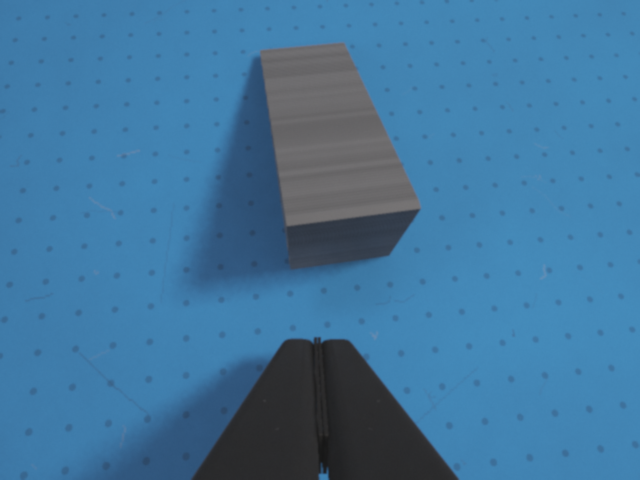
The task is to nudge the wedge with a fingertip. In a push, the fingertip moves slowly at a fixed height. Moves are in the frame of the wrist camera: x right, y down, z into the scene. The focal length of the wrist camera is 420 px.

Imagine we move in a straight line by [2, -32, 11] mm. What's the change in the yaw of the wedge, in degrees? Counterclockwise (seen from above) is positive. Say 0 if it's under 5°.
0
